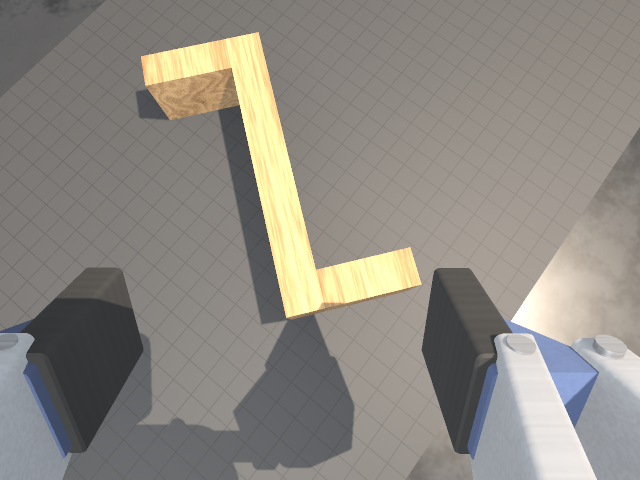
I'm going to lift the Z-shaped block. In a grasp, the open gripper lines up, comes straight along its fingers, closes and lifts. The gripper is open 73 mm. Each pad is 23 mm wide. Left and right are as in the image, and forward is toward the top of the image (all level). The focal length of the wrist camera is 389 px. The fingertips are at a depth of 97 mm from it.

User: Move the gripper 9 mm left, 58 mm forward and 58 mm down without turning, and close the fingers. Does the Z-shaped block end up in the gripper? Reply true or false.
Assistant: true
